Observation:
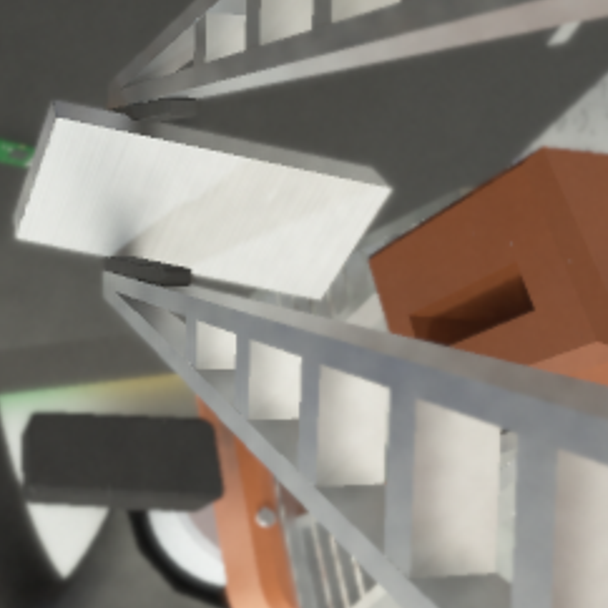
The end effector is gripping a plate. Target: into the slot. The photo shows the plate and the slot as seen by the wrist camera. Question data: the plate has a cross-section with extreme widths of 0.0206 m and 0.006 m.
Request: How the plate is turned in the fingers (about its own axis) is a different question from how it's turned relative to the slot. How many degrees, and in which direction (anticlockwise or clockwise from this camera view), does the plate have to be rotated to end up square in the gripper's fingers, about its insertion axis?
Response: 31°, anticlockwise

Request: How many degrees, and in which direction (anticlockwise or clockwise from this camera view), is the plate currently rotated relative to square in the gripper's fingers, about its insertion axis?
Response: 31°, clockwise

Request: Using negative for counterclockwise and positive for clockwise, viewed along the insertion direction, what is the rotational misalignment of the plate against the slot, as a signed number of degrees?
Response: -28°

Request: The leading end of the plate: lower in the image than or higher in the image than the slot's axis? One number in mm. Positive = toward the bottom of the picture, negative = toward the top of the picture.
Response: -10

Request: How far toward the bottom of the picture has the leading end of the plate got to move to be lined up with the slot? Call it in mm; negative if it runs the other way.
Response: 10

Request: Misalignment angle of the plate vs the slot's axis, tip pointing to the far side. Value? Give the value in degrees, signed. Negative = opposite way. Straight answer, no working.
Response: -3

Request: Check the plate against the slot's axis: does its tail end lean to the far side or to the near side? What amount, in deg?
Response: far side, 3 deg

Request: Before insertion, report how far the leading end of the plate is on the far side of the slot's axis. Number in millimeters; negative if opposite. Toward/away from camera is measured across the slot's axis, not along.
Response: -2

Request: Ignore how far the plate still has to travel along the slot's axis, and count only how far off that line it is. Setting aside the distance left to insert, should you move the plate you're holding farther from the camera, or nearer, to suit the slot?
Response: Farther

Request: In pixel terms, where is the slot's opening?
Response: (465, 312)

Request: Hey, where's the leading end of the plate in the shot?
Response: (346, 235)

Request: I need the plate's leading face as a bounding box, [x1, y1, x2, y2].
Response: [306, 168, 393, 300]

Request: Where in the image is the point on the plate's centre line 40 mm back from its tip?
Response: (91, 182)

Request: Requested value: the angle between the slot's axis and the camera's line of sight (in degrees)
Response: 47 deg

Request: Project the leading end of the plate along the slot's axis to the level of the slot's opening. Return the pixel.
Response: (478, 248)
